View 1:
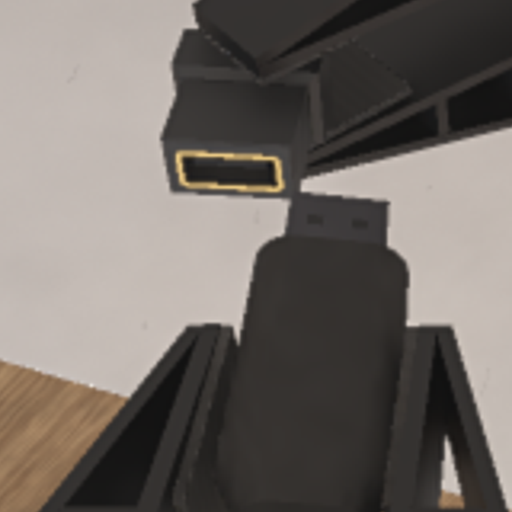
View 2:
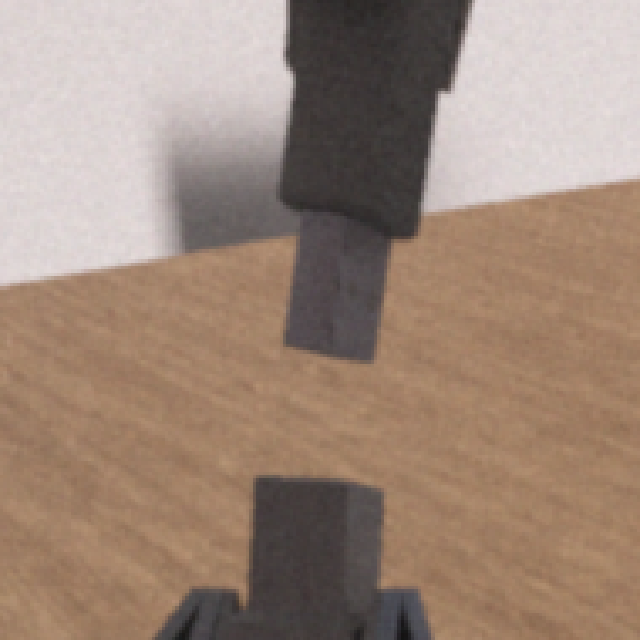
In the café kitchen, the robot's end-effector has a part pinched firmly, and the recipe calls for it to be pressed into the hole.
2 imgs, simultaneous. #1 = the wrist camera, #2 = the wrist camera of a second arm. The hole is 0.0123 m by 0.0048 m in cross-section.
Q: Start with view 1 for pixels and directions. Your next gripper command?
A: Swing the part's tail end 2.1° left and 7.1° away from the camera, pivoting on its tip. Roll it 6.5° counterclockwise, as seen from its tail end. Move the part 14.4 mm left and 8.1 mm away from the camera. Then push it straight in.
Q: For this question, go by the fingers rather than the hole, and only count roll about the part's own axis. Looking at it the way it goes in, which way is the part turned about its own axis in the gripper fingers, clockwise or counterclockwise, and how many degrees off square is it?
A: 10.1° clockwise
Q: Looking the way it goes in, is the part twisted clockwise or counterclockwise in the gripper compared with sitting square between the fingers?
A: It's twisted clockwise in the gripper.
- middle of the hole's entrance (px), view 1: (229, 171)
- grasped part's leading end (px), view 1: (339, 209)
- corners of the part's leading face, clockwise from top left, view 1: (291, 189), (390, 199), (386, 229), (289, 219)
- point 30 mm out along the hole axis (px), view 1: (180, 338)
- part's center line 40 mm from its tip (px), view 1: (311, 439)
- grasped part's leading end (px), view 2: (329, 355)
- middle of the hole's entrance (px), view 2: (323, 481)
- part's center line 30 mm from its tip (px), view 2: (379, 18)
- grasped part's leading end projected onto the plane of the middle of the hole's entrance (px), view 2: (323, 473)
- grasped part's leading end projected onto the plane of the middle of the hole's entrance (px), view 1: (350, 154)
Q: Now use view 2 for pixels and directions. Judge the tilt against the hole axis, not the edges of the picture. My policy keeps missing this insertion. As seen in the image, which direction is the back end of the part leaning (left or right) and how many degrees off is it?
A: Right, 5.1 degrees
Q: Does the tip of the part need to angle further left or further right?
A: Further right
